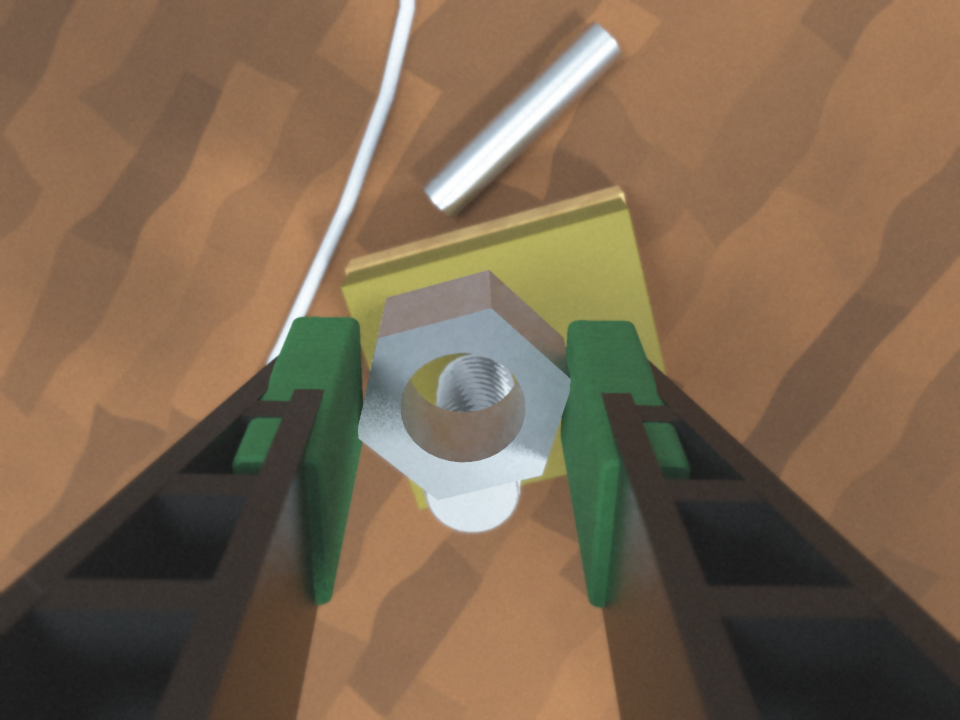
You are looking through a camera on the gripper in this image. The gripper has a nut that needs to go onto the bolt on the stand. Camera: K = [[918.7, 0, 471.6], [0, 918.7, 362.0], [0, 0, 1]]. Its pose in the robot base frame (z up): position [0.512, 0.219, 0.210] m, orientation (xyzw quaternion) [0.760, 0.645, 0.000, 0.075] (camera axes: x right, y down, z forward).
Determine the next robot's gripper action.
Swing the nut's tail end 5° toward the viewer, pivoting on its leading end. Shift the nut 2.5 mm to the right and 25.4 mm away from the viewer. Then push it straight on.
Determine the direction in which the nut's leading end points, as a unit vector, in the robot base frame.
[-0.35, -0.03, -0.93]
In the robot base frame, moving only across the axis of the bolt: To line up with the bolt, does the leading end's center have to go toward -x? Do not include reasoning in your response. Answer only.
No
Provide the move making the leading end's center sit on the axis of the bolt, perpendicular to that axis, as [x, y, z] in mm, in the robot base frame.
[24.4, -3.8, -6.7]
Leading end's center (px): (463, 362)
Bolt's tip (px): (472, 493)
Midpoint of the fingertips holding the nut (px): (463, 380)
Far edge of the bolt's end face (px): (469, 531)
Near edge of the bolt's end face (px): (474, 453)
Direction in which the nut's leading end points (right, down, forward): [0.00, -0.45, 0.89]
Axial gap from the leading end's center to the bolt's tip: 7.2 mm
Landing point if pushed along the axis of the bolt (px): (465, 345)
